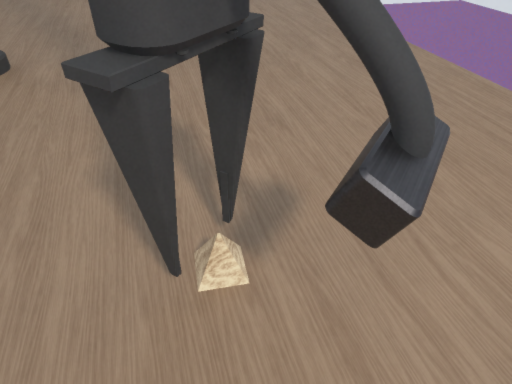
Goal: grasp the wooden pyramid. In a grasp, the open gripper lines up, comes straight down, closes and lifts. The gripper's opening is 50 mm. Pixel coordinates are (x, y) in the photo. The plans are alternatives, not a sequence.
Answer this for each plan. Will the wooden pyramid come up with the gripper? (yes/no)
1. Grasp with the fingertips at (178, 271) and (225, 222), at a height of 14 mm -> no
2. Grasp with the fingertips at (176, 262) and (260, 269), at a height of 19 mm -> no
